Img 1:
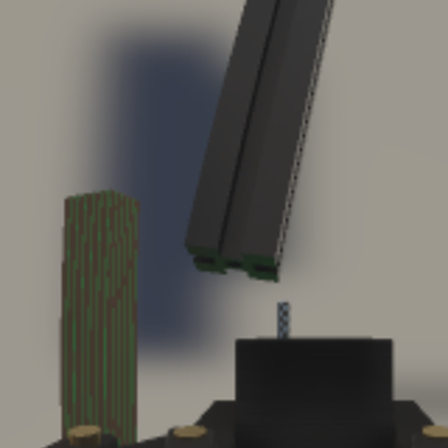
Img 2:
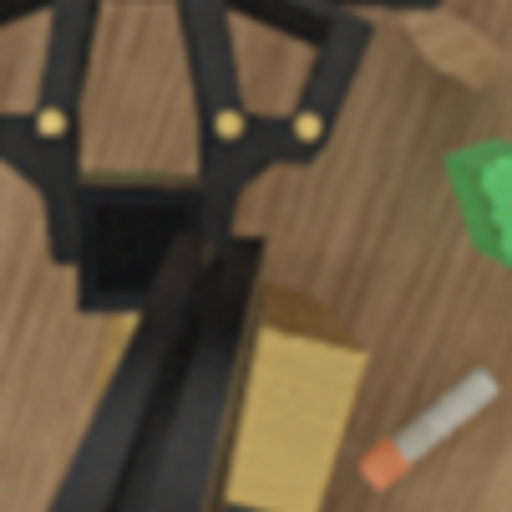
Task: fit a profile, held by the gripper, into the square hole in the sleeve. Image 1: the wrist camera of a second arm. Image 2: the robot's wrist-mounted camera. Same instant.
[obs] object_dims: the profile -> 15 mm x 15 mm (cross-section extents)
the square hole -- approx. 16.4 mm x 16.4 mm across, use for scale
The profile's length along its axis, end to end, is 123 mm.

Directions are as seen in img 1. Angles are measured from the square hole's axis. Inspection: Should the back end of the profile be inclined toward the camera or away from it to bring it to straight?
The back end should be inclined 8.6° toward the camera.

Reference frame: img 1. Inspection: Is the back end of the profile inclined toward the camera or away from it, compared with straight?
The back end is inclined 8.6° away from the camera.

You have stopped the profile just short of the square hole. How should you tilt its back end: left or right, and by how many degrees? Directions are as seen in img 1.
Left, 10.1°

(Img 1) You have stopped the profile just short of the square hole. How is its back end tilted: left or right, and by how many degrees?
Right, 10.1°

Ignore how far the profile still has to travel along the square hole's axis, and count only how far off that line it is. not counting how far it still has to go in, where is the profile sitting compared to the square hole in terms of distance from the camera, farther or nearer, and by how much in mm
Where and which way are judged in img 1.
farther, 3.3 mm

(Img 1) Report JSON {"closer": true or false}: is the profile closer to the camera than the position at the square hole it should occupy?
{"closer": false}

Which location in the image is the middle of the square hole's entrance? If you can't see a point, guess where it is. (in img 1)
(314, 340)

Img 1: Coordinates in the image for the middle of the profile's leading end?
(233, 264)

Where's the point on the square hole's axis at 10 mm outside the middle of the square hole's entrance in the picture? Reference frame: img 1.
(314, 280)

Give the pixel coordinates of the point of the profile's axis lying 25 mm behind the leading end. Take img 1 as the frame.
(261, 135)

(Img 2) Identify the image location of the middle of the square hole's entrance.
(140, 250)

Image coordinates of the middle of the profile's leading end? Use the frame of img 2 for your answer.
(221, 276)

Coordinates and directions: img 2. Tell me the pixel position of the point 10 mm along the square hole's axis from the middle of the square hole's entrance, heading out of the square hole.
(141, 257)

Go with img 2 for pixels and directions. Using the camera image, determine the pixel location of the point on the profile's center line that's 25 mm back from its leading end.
(205, 325)

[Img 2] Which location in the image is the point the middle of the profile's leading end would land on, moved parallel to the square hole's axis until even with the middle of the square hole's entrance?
(215, 265)

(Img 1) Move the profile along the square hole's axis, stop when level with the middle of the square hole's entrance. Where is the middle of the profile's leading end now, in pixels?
(233, 341)

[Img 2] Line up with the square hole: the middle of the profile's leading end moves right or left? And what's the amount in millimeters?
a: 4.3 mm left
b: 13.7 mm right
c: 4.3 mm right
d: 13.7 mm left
d

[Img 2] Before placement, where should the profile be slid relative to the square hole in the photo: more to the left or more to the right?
It should be slid more to the left.

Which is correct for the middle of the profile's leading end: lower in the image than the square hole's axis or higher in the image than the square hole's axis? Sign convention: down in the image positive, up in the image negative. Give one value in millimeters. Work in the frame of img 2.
2.5
